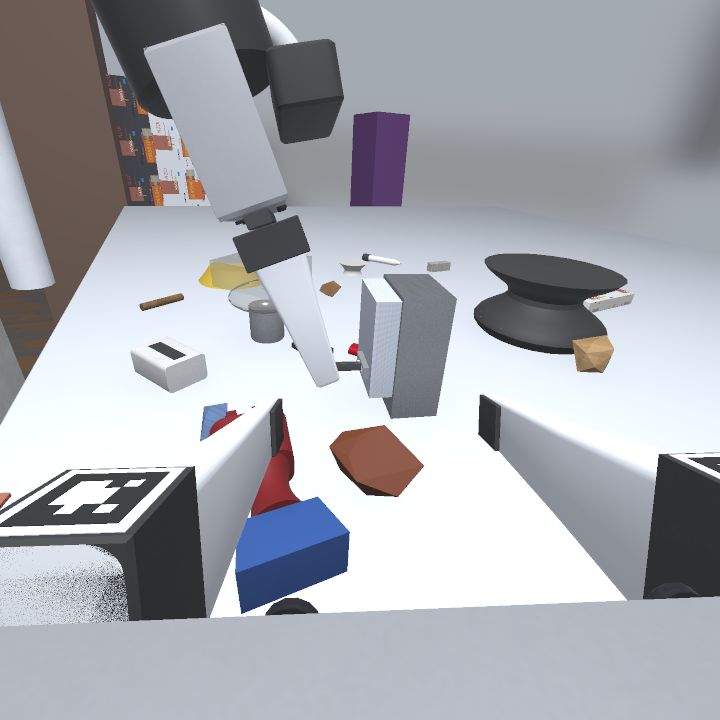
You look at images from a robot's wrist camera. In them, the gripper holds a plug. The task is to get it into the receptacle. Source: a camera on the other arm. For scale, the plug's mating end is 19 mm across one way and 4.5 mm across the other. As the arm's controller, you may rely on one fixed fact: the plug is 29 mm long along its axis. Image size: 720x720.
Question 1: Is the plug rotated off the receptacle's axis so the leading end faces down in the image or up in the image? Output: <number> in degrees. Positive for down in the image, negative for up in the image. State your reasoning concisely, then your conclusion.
Leading end at (358, 365)
10 mm back along its center line: (341, 366)
If it were straight, that would be at (341, 366)
The difference has a component of 0.1 px up in the image
At about 1.67 px/mm, that's 0.1 / 1.67 = 0.1 mm
Its tail end leans asin(0.1 / 10) = 1° that way, so its leading end points down in the image
Final answer: +1
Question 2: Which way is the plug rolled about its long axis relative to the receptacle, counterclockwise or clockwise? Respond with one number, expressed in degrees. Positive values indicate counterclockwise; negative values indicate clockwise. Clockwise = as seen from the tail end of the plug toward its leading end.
+26
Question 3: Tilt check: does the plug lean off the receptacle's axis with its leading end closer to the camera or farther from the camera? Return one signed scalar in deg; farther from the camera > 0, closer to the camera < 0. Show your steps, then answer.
If it were straight, the plug would be seen about 80° from end-on
It's seen about 80° from end-on
Its tail end leans 80 - 80 = 0°
Final answer: 0
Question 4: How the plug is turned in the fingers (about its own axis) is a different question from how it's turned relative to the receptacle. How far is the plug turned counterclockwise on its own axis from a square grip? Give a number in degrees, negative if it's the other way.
+17
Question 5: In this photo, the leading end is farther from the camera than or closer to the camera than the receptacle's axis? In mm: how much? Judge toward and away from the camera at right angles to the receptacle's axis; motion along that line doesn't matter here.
Hard to tell from this view: probably between 18.0 mm closer and 3.0 mm closer. A closer look or another angle would help.
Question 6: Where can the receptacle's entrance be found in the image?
(359, 364)
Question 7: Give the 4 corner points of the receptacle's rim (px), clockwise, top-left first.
(357, 354), (362, 369), (362, 375), (357, 360)
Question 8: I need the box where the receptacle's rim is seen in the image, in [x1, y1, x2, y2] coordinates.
[357, 354, 362, 375]
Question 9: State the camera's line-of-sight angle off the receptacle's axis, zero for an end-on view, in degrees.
80°
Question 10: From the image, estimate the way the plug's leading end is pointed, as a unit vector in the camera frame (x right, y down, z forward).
[0.98, -0.03, 0.18]
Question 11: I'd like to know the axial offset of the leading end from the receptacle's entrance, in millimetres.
2.0 mm
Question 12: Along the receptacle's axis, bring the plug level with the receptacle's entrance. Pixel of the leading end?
(361, 365)
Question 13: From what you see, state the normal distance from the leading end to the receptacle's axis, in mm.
5.2 mm
